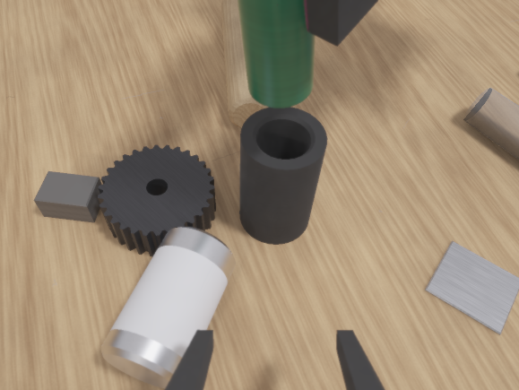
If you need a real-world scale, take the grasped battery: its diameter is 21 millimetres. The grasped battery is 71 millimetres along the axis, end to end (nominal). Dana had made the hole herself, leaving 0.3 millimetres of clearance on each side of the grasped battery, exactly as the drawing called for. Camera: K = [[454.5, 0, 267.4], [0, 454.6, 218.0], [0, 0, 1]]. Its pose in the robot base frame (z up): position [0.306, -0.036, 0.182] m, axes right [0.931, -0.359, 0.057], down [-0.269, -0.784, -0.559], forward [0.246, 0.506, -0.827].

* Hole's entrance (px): (284,136)
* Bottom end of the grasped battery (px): (280,84)
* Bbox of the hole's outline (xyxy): [256, 116, 311, 157]
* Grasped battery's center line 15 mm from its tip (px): (278,46)
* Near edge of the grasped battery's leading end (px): (277,109)
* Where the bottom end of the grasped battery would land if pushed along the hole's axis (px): (274,150)
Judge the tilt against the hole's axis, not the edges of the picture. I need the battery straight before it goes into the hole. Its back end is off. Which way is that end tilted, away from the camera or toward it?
Toward the camera.
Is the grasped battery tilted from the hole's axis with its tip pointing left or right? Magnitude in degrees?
6.0° right
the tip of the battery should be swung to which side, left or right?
left
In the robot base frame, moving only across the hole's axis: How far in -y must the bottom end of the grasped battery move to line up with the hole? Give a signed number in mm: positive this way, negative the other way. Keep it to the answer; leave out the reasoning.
-6
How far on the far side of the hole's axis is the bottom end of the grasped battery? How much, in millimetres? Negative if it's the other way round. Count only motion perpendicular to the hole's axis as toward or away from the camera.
-8
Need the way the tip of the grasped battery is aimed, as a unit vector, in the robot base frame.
[0.13, 0.02, -0.99]
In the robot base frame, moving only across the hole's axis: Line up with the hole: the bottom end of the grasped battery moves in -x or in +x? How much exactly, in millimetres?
6 mm +x
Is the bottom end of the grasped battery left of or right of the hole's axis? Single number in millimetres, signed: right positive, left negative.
-3
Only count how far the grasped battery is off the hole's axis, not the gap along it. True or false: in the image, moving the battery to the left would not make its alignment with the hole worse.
False
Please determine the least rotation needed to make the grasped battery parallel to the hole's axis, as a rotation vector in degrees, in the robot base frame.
[-1, 7, 0]
